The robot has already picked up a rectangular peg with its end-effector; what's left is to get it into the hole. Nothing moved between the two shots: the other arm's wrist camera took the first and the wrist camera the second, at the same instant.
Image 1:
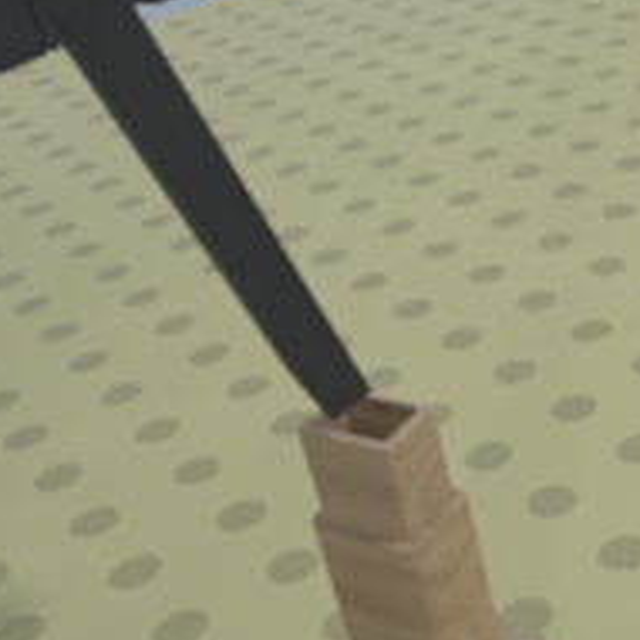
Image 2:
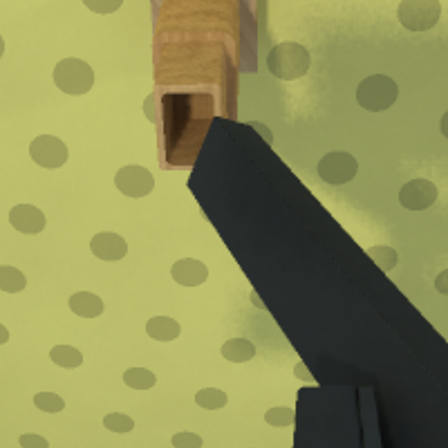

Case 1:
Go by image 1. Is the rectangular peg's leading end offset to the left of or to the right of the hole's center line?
left
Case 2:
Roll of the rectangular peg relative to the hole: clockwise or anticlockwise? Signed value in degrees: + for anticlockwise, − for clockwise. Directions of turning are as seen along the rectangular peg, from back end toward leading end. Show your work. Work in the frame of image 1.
Across its leading end, its midline runs from (309, 398) to (351, 367)
Matched to the hole, that would run from (317, 402) to (343, 362)
So it's rolled about 26° clockwise
Answer: -26
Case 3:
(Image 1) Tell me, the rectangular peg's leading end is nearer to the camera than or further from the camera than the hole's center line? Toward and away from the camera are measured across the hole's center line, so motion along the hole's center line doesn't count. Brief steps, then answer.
Image 1: leading end at (330, 382), hole at (364, 416)
Image 2: leading end at (218, 154), hole at (189, 130)
Let g be the gap along the axis, d the offset away from image 1's camera, and s the offset to the right in image 1
s ≈ -3.3 mm
In image 1 it looks 6.0 mm out along the axis: 0.85 g + 0.53 d + 0.01 s = 6.0
In image 2 it looks 5.3 mm across the axis (right is positive): -0.56 d - 0.83 s = 5.3
Solving: g = 9.9 mm, d = -4.6 mm
Answer: nearer
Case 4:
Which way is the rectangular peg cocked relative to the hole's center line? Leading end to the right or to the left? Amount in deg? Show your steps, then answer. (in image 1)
Leading end at (330, 382)
50 mm back along its center line: (166, 132)
If it were straight, that would be at (233, 48)
The difference has a component of 83.4 px to the left
At about 8.72 px/mm, that's 83.4 / 8.72 = 9.6 mm
Its back end leans asin(9.6 / 50) = 11° that way, so its leading end points to the right
Answer: right, 11°
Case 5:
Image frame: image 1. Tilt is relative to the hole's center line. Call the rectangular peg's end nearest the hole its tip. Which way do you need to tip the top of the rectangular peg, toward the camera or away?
away
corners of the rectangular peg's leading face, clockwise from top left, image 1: (287, 373), (328, 343), (374, 392), (332, 423)
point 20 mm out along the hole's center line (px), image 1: (332, 301)
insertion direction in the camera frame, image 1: [0.12, 0.86, 0.49]
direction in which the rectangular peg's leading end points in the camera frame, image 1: [0.19, 0.62, 0.77]
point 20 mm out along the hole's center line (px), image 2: (181, 195)
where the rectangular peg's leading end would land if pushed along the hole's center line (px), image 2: (220, 124)
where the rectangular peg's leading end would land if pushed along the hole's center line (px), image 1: (346, 438)
